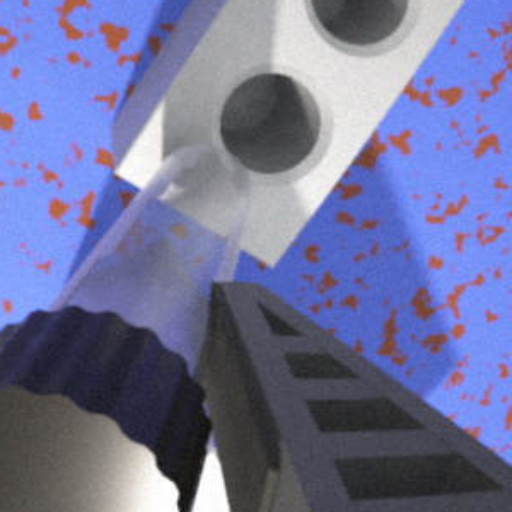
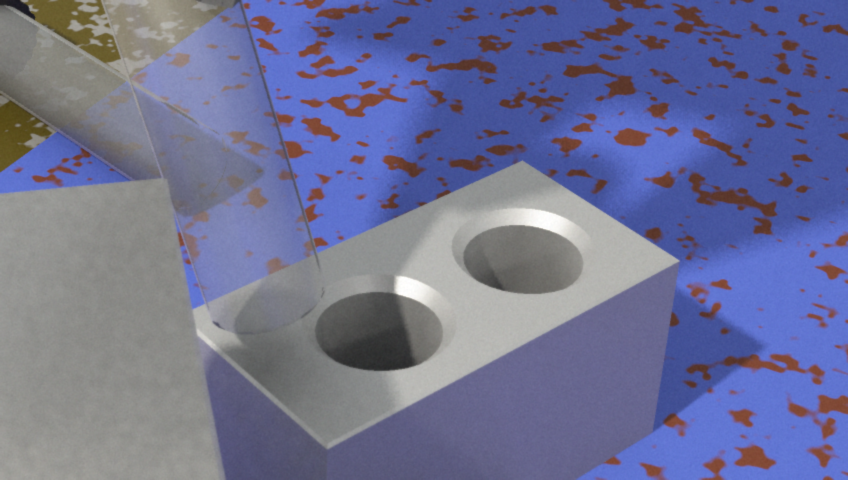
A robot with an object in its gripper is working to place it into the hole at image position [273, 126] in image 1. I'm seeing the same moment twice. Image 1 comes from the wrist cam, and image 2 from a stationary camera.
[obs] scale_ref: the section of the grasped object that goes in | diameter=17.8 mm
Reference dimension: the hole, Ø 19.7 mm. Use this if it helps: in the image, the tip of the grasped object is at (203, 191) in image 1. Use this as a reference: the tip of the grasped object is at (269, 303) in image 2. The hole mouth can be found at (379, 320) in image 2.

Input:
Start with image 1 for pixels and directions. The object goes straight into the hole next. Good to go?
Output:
No. Tilt the object's rear end 16 degrees to the right, pivoting on its tip. Move the object 1.4 cm to the right and 1.1 cm toward the top of the picture. Then guide it straight in.
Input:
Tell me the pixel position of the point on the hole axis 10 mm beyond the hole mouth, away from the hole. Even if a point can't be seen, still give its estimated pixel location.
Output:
(287, 140)
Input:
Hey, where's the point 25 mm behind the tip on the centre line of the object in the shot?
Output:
(179, 239)
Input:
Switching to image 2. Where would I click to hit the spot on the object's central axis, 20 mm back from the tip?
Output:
(231, 186)
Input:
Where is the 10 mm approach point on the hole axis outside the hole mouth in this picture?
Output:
(381, 268)
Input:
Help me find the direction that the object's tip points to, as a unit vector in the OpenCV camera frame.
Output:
[0.22, 0.85, 0.48]
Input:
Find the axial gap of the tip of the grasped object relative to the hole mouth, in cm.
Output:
0.7
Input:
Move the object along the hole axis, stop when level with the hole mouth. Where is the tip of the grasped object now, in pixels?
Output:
(270, 341)
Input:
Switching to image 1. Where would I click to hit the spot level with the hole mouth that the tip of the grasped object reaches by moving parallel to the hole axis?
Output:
(198, 179)
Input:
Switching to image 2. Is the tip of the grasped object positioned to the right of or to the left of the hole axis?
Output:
left
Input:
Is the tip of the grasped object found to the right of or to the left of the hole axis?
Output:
left
